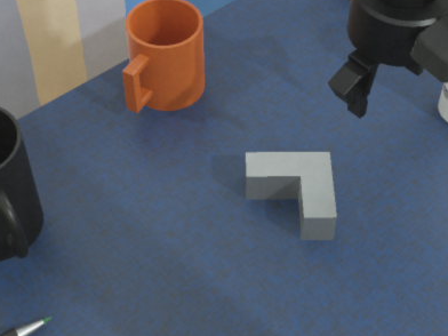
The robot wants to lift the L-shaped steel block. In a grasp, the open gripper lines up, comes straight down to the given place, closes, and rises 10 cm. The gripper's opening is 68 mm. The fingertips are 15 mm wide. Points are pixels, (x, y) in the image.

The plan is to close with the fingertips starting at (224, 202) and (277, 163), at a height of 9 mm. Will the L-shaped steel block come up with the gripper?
No
